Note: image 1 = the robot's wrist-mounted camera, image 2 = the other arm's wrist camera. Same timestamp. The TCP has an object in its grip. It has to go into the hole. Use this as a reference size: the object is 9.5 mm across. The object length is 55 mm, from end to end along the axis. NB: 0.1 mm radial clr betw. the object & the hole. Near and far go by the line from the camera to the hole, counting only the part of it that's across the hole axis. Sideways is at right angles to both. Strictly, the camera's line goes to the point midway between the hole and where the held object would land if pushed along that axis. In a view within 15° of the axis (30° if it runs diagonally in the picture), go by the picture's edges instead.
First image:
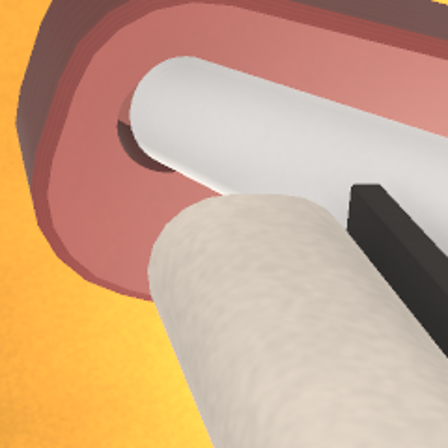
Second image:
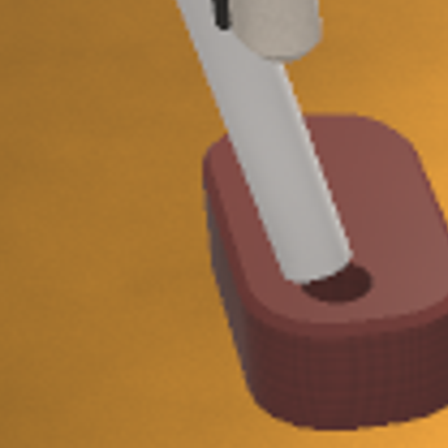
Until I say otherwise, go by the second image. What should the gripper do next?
Tilt the object's back end 16° right and 8° to the near side, pivoting on its leading end. Shift the object 2.5 mm right and 1.2 mm to the far side. Then push it straight in.
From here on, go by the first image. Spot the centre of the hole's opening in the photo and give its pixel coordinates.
(171,122)
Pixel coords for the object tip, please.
(181,111)
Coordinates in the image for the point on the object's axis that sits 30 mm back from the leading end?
(384,195)
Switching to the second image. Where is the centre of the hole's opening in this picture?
(336,282)
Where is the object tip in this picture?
(317,262)
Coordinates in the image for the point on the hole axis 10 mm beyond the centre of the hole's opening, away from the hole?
(333,219)
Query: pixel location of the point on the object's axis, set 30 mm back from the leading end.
(238,54)
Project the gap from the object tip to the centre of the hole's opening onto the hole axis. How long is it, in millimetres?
4.0 mm
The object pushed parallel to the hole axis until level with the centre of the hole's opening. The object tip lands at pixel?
(318,287)
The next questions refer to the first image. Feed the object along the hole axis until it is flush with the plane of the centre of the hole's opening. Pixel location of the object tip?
(172,94)
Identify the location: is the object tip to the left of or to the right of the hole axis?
Right
